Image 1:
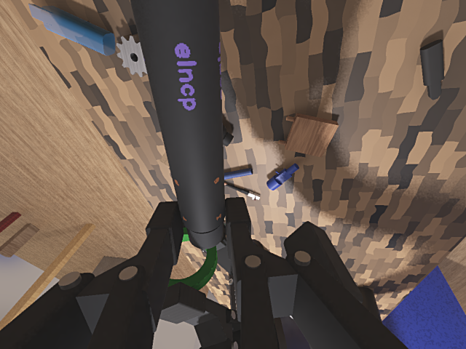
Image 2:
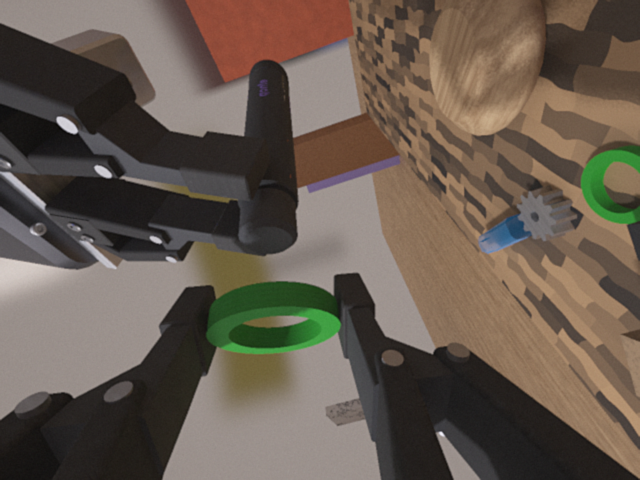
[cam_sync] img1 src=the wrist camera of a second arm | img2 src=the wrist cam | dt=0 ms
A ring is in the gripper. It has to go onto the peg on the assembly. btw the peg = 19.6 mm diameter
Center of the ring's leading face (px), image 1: (182, 254)
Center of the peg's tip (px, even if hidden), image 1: (206, 235)
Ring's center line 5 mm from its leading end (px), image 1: (184, 258)
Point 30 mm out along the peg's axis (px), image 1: (210, 263)
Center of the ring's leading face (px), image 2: (276, 311)
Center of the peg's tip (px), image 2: (268, 241)
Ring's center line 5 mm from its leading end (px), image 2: (276, 325)
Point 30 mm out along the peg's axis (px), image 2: (268, 330)
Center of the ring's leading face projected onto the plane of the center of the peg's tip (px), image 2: (275, 266)
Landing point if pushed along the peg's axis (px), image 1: (177, 237)
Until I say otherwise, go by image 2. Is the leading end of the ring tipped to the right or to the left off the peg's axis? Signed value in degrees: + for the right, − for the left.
0
